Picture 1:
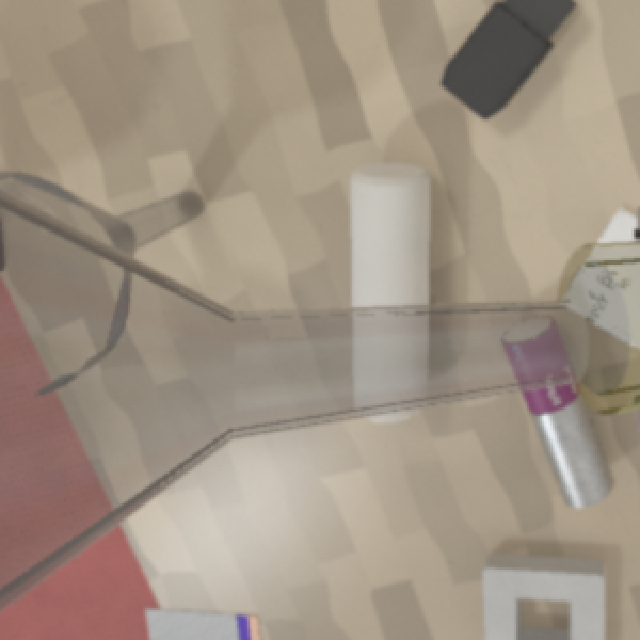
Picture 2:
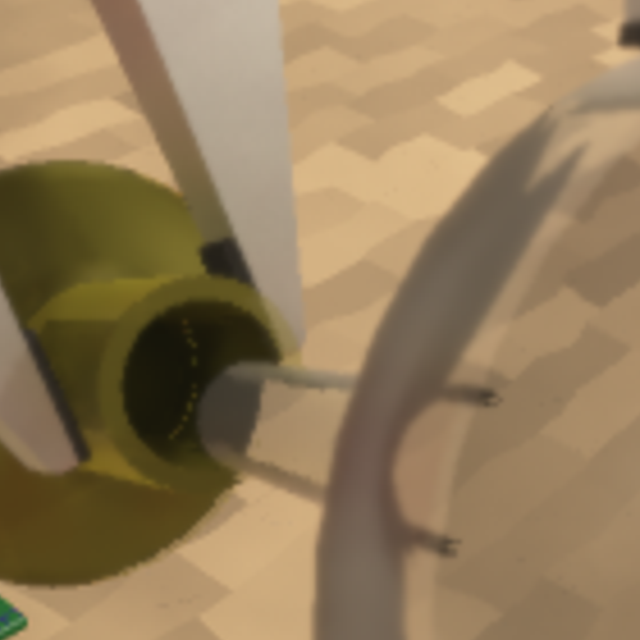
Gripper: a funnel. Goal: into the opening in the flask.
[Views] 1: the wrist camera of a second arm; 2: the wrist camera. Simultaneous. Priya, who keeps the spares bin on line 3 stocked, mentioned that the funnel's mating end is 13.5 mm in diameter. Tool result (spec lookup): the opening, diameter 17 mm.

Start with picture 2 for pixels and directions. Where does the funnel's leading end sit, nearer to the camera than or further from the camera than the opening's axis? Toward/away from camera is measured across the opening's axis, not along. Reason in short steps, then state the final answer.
Picture 2: leading end at [248, 416], opening at [205, 383]
Picture 1: leading end at [570, 340], opening at [594, 327]
Let g be the gap along the axis, d the offset away from picture 2's camera, and s the offset downward in picture 2
s ≈ 2.7 mm
In picture 2 it looks 4.6 mm out along the axis: 0.38 g + 0.93 d - 0.02 s = 4.6
In picture 1 it looks 3.4 mm out along the axis: 0.87 g + 0.35 d + 0.35 s = 3.4
Solving: g = 1.0 mm, d = 4.6 mm
So: further

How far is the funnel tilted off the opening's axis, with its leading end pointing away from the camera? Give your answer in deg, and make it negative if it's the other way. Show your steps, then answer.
Leading end at [248, 416]
50 mm back along its center line: [523, 486]
If it were straight, that would be at [520, 450]
The difference has a component of 7.3 px further from the camera
At about 11.17 px/mm, that's 7.3 / 11.17 = 0.7 mm
Its tail end leans asin(0.7 / 50) = 1° that way, so its leading end points nearer to the camera
So: -1

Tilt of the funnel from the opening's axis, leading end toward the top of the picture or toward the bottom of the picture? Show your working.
Leading end at [248, 416]
50 mm back along its center line: [523, 486]
If it were straight, that would be at [520, 450]
The difference has a component of 35.1 px toward the bottom of the picture
At about 13.55 px/mm, that's 35.1 / 13.55 = 2.6 mm
Its tail end leans asin(2.6 / 50) = 3° that way, so its leading end points toward the top of the picture
So: up
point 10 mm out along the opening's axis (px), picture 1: [524, 336]
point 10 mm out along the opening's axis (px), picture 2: [245, 387]
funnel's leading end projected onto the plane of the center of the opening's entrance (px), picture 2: [244, 415]
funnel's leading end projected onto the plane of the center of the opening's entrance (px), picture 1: [576, 340]
